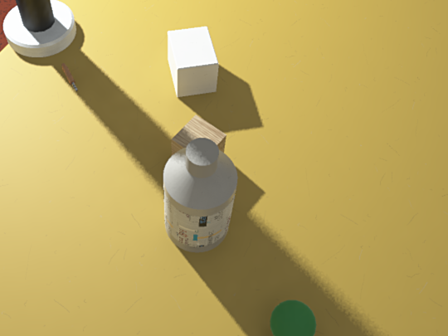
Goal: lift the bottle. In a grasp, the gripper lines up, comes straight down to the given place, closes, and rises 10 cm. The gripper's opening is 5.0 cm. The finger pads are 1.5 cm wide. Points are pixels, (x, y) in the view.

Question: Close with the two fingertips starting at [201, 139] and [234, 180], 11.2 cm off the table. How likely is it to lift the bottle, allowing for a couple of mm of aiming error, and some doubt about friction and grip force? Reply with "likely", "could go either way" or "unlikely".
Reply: could go either way
